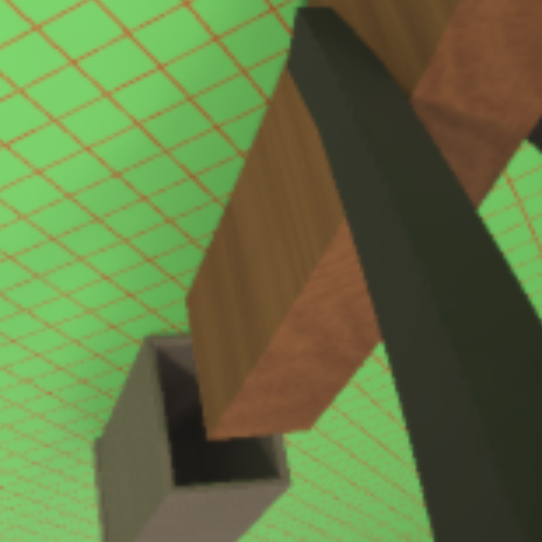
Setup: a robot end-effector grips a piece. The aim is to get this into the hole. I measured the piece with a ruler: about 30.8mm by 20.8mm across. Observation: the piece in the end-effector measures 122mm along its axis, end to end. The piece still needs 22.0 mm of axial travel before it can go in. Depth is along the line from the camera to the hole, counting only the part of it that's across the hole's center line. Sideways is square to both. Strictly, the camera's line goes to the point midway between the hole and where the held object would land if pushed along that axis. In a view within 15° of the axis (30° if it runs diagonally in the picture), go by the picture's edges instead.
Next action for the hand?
It's lined up and straight, so slide it straight in.
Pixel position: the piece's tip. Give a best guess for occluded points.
[246, 364]
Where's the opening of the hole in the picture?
[217, 409]
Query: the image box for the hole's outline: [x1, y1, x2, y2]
[155, 338, 280, 485]
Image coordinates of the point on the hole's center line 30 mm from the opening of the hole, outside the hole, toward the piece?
[256, 345]
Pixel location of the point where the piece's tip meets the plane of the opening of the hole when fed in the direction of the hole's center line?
[217, 408]
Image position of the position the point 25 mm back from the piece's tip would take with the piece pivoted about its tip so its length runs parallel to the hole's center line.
[283, 302]
